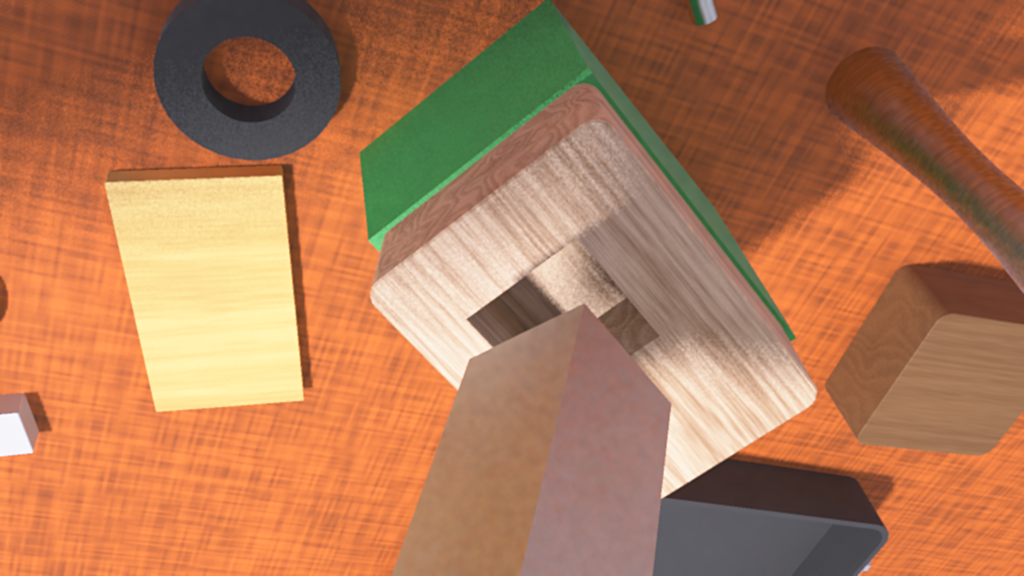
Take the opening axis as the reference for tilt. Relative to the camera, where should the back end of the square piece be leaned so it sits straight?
Toward the camera
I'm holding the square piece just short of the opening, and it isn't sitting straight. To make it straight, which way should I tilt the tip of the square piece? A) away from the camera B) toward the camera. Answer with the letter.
A
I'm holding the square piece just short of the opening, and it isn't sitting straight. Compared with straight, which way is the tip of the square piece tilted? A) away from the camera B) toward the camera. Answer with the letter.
B
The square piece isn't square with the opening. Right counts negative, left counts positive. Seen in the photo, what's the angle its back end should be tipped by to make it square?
-15°
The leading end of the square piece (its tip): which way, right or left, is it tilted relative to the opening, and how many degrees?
Right, 15°
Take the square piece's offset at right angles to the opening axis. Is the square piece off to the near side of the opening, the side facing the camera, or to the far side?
near
